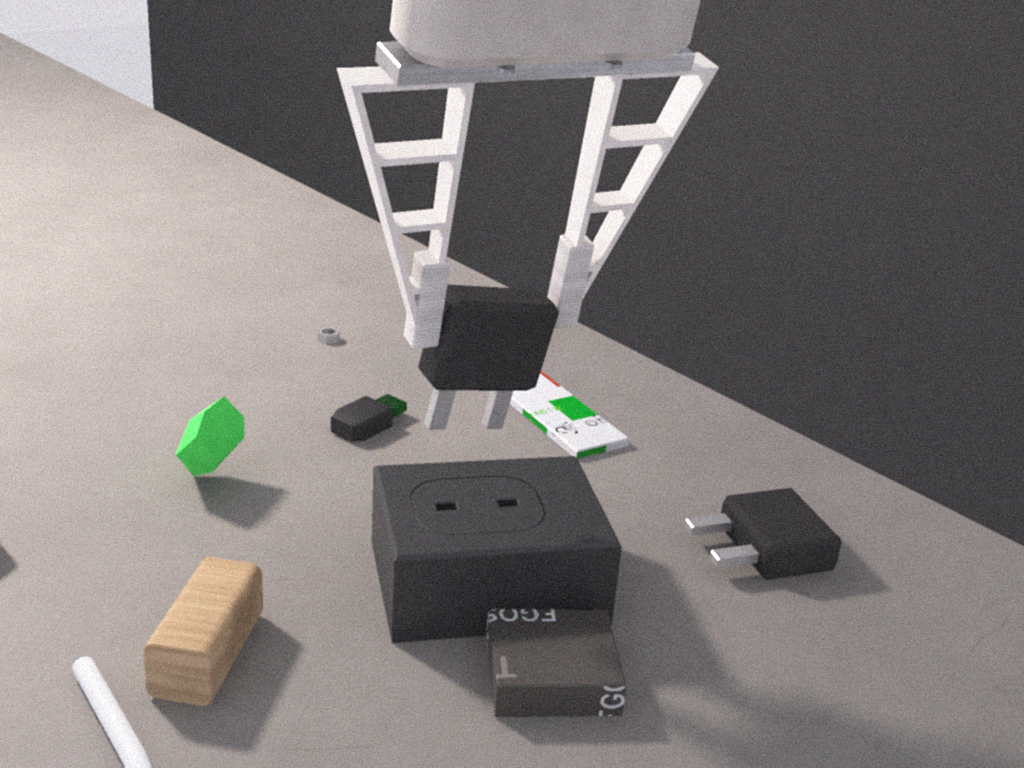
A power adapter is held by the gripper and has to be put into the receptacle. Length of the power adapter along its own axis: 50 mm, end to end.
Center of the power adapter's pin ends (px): [463, 427]
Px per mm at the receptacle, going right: 2.9
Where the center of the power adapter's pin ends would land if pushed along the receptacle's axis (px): [458, 505]
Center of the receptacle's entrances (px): [477, 504]
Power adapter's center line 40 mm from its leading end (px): [493, 321]
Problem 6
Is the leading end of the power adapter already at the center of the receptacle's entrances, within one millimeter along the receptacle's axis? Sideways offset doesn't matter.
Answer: No
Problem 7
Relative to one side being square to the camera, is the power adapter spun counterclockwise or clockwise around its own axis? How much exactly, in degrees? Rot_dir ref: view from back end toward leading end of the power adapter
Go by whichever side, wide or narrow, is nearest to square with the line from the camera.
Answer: Counterclockwise, 33°
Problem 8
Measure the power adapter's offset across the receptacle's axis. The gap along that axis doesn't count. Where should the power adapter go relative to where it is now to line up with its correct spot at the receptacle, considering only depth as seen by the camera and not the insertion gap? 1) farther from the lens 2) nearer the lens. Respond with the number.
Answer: 1
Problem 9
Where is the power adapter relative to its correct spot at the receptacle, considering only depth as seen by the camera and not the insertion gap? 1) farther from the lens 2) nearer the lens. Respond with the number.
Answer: 2
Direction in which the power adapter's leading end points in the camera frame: [-0.26, 0.87, 0.41]
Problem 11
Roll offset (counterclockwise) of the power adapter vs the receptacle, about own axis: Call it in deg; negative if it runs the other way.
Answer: 15
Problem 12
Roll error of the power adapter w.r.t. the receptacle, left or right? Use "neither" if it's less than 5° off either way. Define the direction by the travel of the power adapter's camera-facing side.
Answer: Right
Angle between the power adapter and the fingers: 12°
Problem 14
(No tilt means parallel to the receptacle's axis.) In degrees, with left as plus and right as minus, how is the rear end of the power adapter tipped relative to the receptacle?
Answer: -11°
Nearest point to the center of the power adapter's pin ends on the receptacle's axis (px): [482, 426]
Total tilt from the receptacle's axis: 11°
